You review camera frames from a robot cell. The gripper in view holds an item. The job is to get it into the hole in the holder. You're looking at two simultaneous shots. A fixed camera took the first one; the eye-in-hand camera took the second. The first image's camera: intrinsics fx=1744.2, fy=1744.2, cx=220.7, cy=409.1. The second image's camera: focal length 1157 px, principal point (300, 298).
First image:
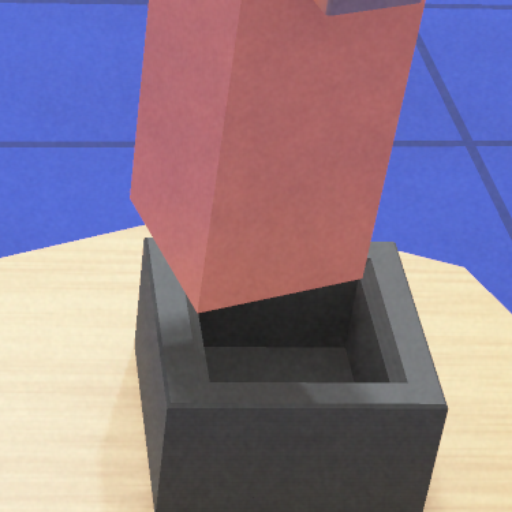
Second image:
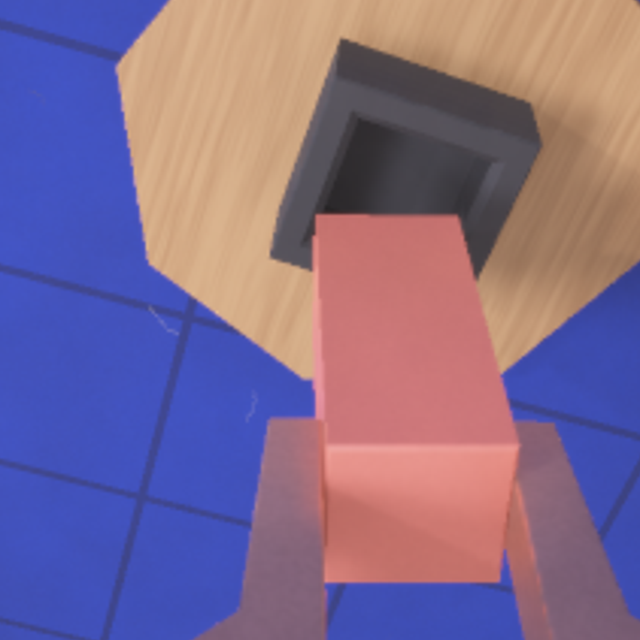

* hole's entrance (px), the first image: (289, 316)
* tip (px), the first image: (244, 240)
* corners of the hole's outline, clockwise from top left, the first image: (192, 262), (361, 265), (392, 374), (211, 373)
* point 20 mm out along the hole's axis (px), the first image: (312, 177)
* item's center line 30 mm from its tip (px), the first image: (279, 19)
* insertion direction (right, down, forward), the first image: [-0.10, 0.75, 0.65]
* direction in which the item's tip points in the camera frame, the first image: [-0.11, 0.69, 0.71]
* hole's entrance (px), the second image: (400, 204)
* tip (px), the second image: (382, 274)
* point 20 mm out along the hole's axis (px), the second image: (401, 268)
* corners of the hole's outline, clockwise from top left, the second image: (358, 121), (492, 166), (439, 282), (312, 240)
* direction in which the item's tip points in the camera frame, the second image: [-0.01, -0.54, 0.84]
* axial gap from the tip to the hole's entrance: 10.9 mm
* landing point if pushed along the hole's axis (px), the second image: (383, 240)
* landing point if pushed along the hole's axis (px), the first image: (234, 314)
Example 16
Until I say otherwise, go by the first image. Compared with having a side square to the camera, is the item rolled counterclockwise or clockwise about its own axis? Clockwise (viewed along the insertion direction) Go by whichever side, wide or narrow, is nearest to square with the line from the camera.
counterclockwise
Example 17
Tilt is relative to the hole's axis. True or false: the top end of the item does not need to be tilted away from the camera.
False
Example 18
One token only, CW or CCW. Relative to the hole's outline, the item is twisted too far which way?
CCW
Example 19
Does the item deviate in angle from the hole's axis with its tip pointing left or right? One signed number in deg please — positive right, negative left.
-1
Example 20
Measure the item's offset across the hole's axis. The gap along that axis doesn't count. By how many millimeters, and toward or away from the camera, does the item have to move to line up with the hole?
1.2 mm away from the camera.
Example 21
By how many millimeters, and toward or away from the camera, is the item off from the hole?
1.2 mm toward the camera.
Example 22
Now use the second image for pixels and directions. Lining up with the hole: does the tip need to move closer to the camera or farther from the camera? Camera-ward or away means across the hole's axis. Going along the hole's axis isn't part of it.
closer
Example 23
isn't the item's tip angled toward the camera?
yes
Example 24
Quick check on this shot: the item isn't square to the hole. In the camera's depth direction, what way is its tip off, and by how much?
Toward the camera, 2°
